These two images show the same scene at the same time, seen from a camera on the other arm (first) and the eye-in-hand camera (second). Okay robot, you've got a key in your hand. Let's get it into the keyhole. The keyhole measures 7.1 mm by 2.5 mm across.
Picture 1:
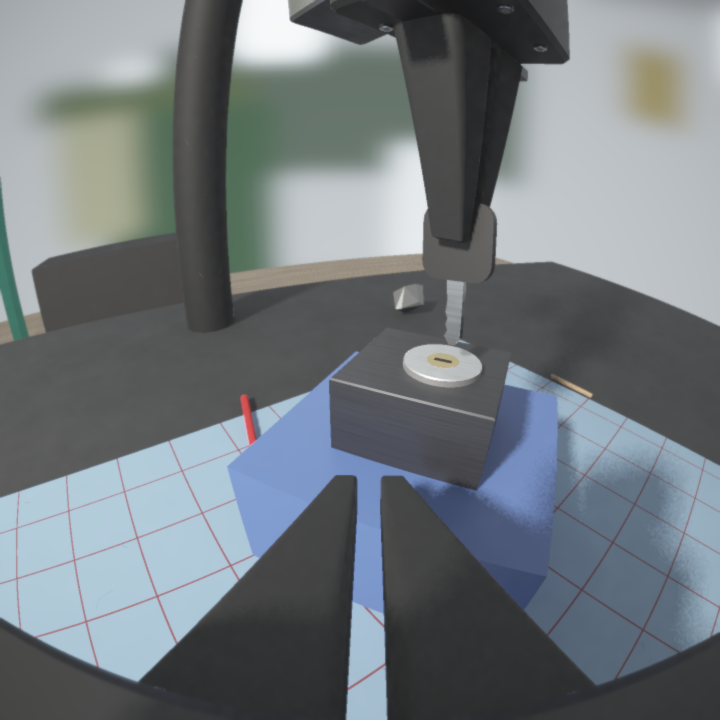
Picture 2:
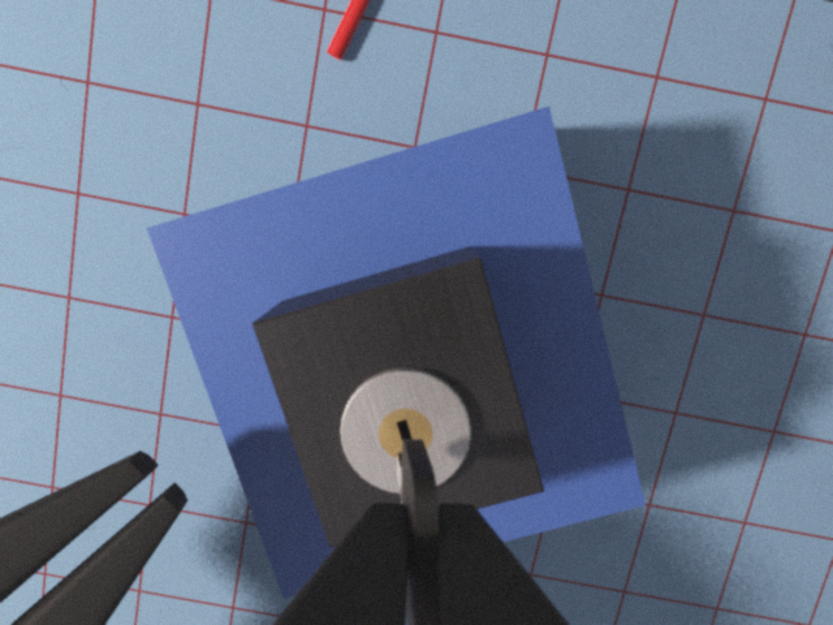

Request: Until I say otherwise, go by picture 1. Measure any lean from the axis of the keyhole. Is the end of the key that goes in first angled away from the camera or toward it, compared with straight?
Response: toward

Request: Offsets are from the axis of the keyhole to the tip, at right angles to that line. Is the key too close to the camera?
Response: Yes.

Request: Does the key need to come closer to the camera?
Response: No.

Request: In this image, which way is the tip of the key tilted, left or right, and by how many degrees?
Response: Right, 3 degrees

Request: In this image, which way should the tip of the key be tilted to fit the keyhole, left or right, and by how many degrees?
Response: Left, 3 degrees

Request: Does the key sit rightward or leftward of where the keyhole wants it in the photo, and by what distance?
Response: Rightward, 2.7 mm

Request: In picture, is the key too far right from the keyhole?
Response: Yes
